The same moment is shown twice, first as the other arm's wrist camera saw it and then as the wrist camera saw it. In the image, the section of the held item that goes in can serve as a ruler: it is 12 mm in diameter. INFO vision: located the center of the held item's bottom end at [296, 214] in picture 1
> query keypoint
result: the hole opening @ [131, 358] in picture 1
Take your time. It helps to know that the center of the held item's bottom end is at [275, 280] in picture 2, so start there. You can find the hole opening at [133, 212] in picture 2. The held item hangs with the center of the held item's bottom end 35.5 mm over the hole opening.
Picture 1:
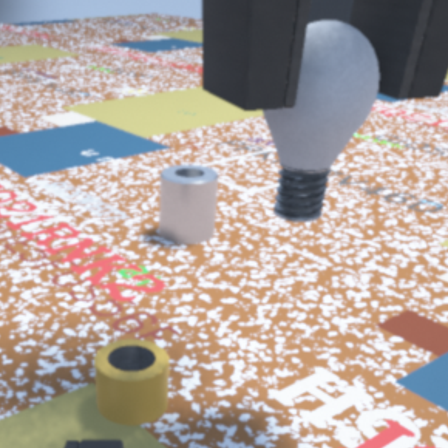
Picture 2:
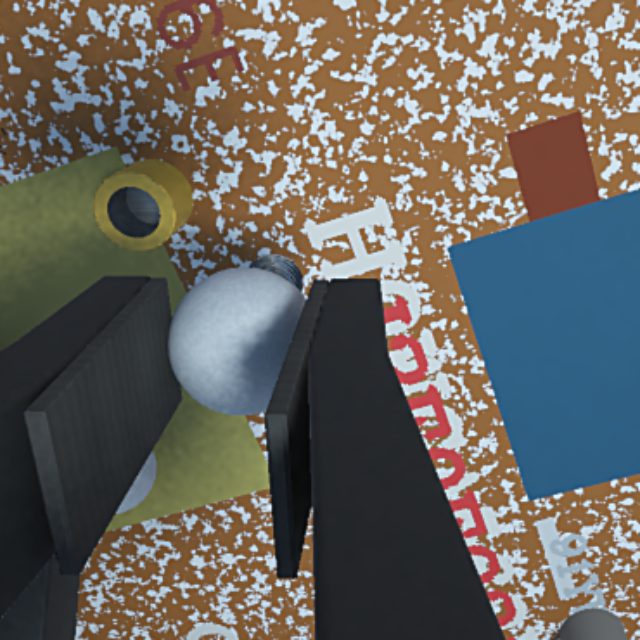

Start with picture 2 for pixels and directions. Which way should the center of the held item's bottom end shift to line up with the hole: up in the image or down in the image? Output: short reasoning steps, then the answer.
Leading end at [275, 280], hole at [133, 212]
Gap along the axis ≈ 35.5 mm
Pushed straight in, it lands at [301, 227]
Its miss has a component of 14.1 px down in the image
Scale that way ≈ 3.88 px/mm
Offset = 14.1 / 3.88 = 3.6 mm
Final answer: Up
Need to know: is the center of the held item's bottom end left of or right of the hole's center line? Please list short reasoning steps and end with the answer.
Leading end at [275, 280], hole at [133, 212]
Gap along the axis ≈ 35.5 mm
Pushed straight in, it lands at [301, 227]
Its miss has a component of 166.4 px right
Scale that way ≈ 4.0 px/mm
Offset = 166.4 / 4.0 = 41.6 mm
Final answer: Right
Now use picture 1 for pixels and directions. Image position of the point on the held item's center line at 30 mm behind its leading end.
[321, 70]
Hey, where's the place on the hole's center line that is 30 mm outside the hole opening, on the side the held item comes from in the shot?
[129, 251]
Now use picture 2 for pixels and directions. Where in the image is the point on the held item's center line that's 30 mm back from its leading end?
[240, 350]
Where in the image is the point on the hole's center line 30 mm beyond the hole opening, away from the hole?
[79, 253]
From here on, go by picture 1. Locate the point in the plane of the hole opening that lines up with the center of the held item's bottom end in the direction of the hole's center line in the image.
[275, 340]
